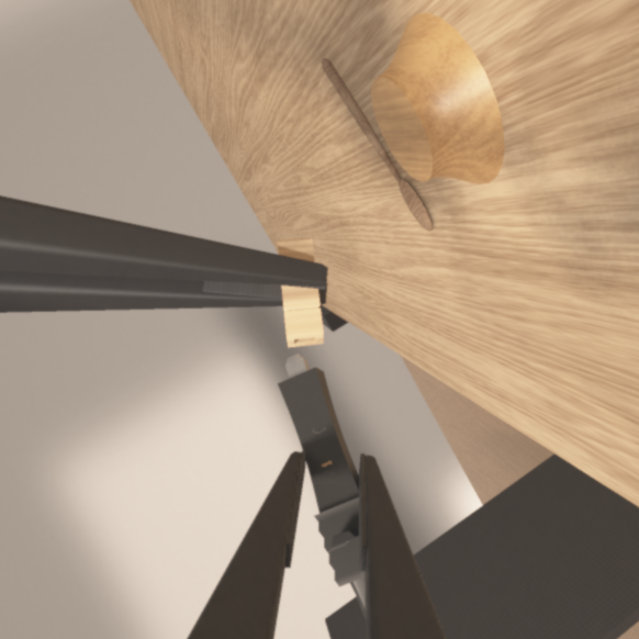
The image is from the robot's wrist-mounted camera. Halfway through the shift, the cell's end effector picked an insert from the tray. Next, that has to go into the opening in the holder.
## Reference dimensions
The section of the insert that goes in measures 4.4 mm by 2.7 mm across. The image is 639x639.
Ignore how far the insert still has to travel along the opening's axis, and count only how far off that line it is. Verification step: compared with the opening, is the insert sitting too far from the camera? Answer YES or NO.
YES

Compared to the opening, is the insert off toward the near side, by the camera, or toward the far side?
Toward the far side, 3 mm.

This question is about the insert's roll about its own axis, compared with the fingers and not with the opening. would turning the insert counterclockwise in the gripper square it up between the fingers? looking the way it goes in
no

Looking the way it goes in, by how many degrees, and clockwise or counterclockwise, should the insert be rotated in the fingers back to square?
It should be rotated 18.4° clockwise back to square.

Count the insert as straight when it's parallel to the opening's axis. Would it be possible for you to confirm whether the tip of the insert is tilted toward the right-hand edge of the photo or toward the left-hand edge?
It is tilted toward the left-hand edge.

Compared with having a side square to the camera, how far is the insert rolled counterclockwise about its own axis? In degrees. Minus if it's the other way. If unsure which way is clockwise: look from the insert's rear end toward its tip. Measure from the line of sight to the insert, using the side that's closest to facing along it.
15.7

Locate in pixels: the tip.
(293, 356)

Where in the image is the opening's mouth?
(305, 340)

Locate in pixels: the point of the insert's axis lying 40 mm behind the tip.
(351, 526)

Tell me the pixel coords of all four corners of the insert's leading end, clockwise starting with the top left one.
(287, 358), (297, 353), (300, 355), (290, 359)

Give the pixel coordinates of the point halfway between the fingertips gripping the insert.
(332, 461)

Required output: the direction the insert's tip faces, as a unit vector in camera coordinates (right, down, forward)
[-0.36, -0.88, 0.31]

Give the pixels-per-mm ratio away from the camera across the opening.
1.5

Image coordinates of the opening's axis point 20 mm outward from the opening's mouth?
(314, 426)

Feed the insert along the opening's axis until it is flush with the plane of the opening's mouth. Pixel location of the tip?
(292, 346)

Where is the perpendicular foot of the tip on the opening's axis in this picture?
(306, 350)

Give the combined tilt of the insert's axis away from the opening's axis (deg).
12.1°
